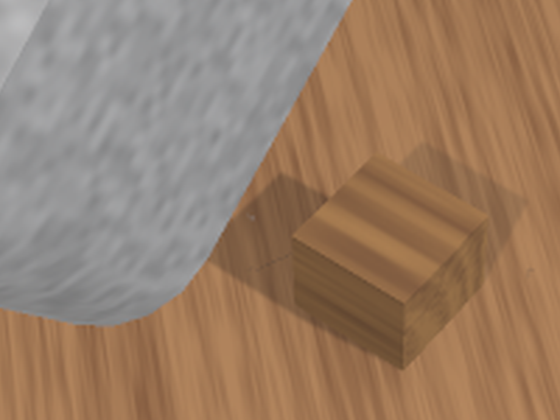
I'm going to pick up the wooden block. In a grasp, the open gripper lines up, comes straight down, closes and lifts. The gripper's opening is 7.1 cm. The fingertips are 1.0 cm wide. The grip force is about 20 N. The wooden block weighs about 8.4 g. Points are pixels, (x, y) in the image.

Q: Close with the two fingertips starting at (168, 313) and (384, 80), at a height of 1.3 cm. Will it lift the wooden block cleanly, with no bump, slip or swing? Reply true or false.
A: false
